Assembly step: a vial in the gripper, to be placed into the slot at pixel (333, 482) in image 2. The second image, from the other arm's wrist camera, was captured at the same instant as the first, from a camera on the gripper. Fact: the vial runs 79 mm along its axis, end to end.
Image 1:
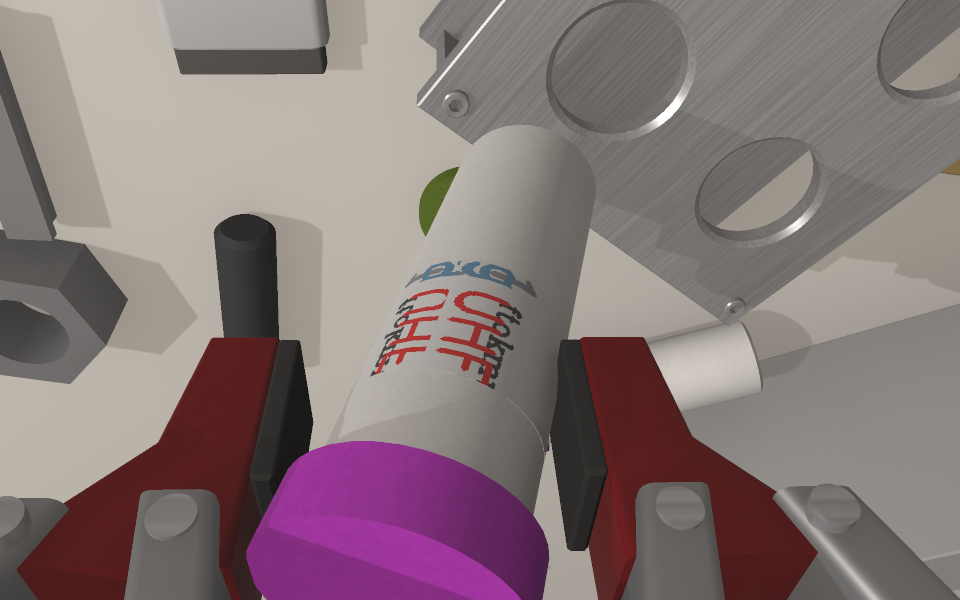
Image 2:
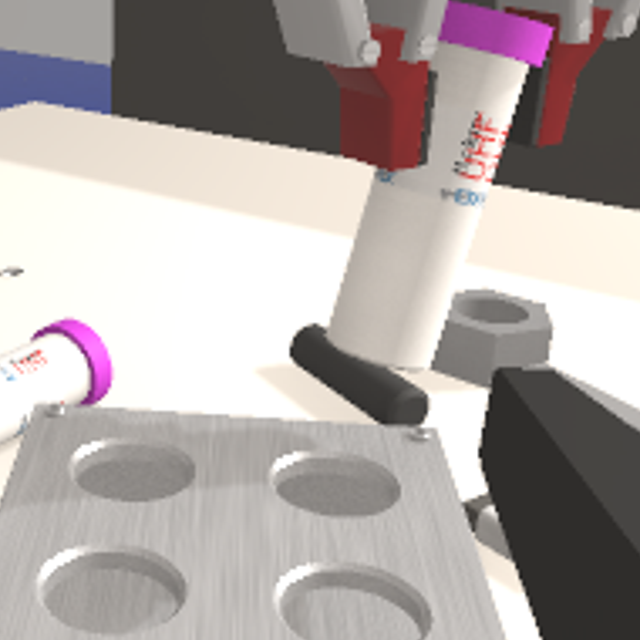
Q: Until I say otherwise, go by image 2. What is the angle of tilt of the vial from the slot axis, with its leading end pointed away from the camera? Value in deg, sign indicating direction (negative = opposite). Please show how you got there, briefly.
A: If it were straight, the vial would be seen about 66° from end-on
It's seen about 78° from end-on
Its back end leans 78 - 66 = 12° further from the camera, so its leading end points nearer to the camera
Final answer: -12

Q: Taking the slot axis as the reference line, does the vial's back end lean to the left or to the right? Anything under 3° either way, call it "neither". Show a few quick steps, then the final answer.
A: Leading end at (376, 353)
50 mm back along its center line: (442, 144)
If it were straight, that would be at (398, 143)
The difference has a component of 44.9 px to the right
At about 4.73 px/mm, that's 44.9 / 4.73 = 9.5 mm
Its back end leans asin(9.5 / 50) = 11° that way, so its leading end points to the left
Final answer: Right

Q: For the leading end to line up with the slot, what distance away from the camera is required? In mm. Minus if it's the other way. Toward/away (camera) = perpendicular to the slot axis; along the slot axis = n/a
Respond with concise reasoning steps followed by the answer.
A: Image 2: leading end at (376, 353), slot at (333, 482)
Image 1: leading end at (527, 185), slot at (620, 75)
Let g be the gap along the axis, d the offset away from image 2's camera, and s the offset to the right in image 2
s ≈ 6.3 mm
In image 2 it looks 30.5 mm out along the axis: 0.87 g + 0.5 d - 0.01 s = 30.5
In image 1 it looks -22.3 mm across the axis (right is positive): -0.97 d - 0.24 s = -22.3
Solving: g = 22.8 mm, d = 21.4 mm
Final answer: -21.4

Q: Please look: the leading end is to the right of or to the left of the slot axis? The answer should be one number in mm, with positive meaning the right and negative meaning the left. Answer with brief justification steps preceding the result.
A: Leading end at (376, 353), slot at (333, 482)
Gap along the axis ≈ 23.0 mm
Pushed straight in, it lands at (366, 441)
Its miss has a component of 28.3 px to the right
Scale that way ≈ 4.45 px/mm
Offset = 28.3 / 4.45 = 6.4 mm
Final answer: 6.4
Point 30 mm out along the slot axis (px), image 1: (656, 153)
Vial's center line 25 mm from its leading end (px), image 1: (499, 270)
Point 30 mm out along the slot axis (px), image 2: (345, 360)
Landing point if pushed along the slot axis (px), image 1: (516, 123)
